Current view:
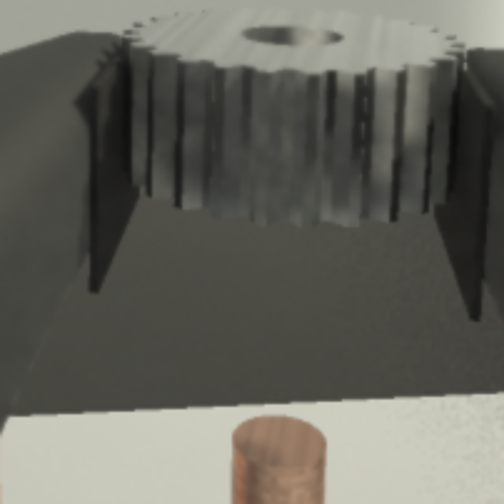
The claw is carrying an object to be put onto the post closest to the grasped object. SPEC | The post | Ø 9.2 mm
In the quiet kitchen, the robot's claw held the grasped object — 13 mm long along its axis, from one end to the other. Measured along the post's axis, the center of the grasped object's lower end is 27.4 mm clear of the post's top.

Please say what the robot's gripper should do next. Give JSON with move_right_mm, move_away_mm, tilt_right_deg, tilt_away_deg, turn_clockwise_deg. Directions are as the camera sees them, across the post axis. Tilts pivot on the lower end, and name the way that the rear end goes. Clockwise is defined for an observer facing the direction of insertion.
{"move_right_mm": -0.1, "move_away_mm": -0.1, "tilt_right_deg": -1, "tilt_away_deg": 0, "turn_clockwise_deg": 0}
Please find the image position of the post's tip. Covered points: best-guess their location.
(279, 440)
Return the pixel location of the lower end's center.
(286, 167)
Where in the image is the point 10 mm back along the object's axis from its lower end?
(290, 62)
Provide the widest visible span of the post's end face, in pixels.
95 px
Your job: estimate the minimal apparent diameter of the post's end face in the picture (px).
52 px
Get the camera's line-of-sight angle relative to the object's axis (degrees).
72 degrees
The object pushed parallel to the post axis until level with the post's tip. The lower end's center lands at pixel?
(280, 439)
